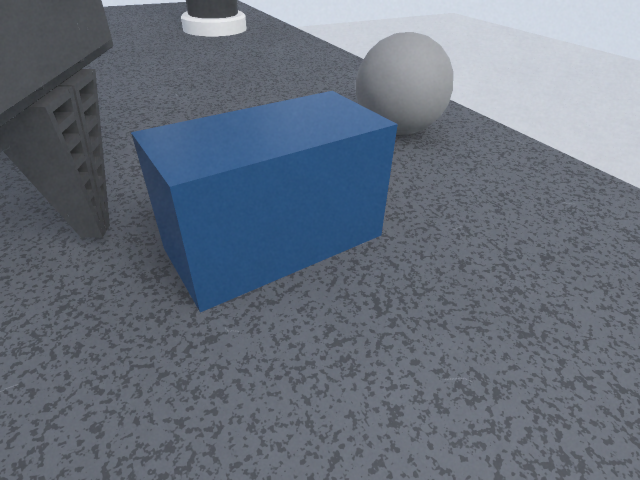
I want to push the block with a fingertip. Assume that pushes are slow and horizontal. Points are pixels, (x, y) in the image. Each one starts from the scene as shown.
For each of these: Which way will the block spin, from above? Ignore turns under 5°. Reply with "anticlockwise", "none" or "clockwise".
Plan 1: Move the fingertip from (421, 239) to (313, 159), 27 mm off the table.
anticlockwise
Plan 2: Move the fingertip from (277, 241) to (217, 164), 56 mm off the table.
clockwise
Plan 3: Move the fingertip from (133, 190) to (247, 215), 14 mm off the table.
anticlockwise
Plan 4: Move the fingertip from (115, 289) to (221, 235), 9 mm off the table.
clockwise
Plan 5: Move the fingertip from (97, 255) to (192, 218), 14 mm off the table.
clockwise
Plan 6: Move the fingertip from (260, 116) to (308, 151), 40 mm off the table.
clockwise
